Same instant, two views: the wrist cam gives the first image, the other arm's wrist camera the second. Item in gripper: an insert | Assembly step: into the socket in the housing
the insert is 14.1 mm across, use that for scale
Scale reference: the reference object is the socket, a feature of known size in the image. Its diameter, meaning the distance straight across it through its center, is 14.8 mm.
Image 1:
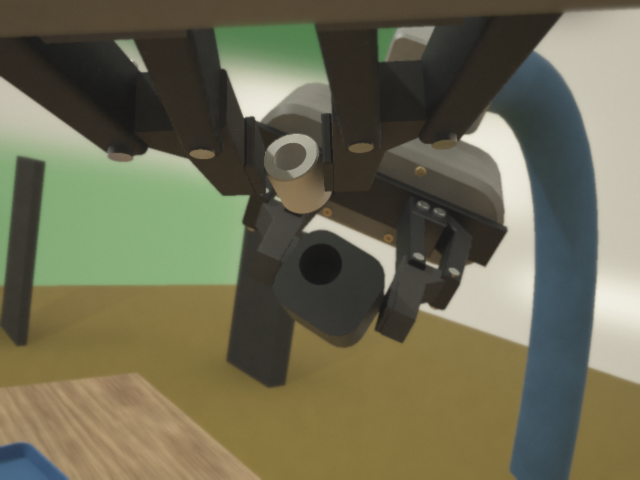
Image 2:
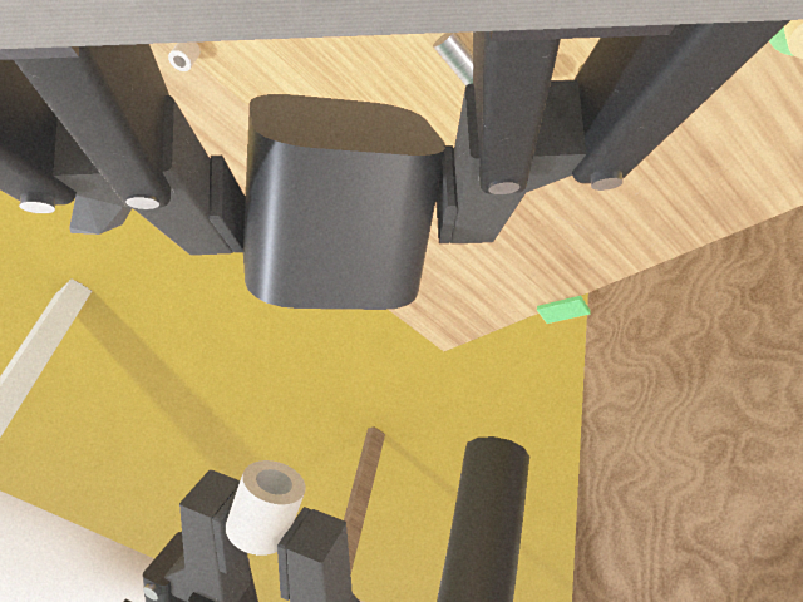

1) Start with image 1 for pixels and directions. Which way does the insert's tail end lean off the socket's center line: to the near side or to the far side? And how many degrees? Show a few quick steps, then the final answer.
Leading end at (306, 190)
10 mm back along its center line: (295, 168)
If it were straight, that would be at (301, 174)
The difference has a component of 7.9 px to the far side
At about 3.66 px/mm, that's 7.9 / 3.66 = 2.2 mm
Its tail end leans asin(2.2 / 10) = 13° that way, so its leading end points to the near side
So: 13° to the far side

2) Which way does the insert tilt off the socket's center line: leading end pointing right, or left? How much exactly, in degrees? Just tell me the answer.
5° right

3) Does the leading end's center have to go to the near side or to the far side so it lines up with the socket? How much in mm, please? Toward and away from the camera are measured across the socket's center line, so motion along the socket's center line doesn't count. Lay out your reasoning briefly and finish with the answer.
Image 1: leading end at (306, 190), socket at (320, 264)
Image 2: leading end at (274, 481), socket at (302, 276)
Let g be the gap along the axis, d the offset away from image 1's camera, and s the offset to the right in image 1
s ≈ 2.9 mm
In image 1 it looks 19.5 mm out along the axis: 0.29 g + 0.96 d - 0.03 s = 19.5
In image 2 it looks 45.3 mm out along the axis: 0.88 g + 0.35 d + 0.33 s = 45.3
Solving: g = 48.0 mm, d = 5.9 mm
So: 5.9 mm to the near side
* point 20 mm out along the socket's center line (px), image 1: (314, 246)
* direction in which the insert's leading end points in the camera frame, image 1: [0.24, 0.47, 0.85]
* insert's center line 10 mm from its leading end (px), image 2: (262, 516)
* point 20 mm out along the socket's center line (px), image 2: (294, 360)
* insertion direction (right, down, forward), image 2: [0.15, -0.86, -0.49]
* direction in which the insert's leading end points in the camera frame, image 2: [0.34, -0.87, -0.36]
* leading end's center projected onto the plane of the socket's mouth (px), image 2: (290, 291)
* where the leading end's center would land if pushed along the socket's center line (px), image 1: (323, 245)

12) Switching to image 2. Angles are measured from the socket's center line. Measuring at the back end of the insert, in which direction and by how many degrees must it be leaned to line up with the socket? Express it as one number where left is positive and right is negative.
-12°

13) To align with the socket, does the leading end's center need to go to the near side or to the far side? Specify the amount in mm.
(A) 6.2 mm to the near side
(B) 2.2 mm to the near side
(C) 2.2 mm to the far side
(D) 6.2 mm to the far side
D

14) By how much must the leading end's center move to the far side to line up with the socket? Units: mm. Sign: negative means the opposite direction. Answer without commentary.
6.2
